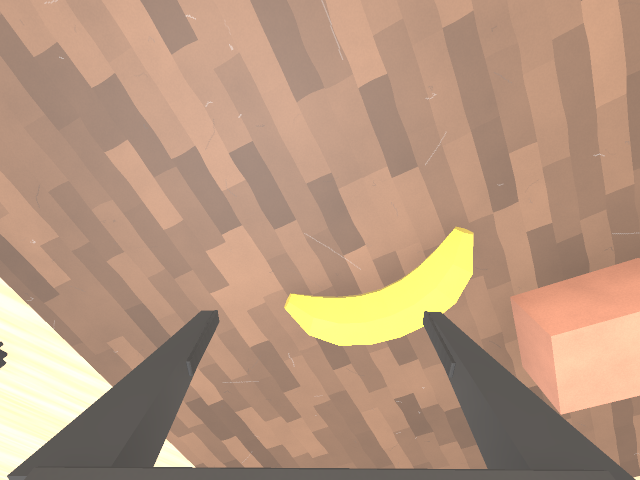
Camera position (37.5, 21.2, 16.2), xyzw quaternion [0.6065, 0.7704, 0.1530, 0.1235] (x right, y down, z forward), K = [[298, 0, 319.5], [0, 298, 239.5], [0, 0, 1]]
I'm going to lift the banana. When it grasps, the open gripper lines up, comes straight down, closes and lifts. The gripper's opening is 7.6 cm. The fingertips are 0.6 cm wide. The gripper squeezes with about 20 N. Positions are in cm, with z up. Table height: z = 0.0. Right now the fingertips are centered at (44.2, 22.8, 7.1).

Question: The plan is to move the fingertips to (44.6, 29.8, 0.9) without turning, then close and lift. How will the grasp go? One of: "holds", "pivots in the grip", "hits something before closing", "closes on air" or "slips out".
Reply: holds
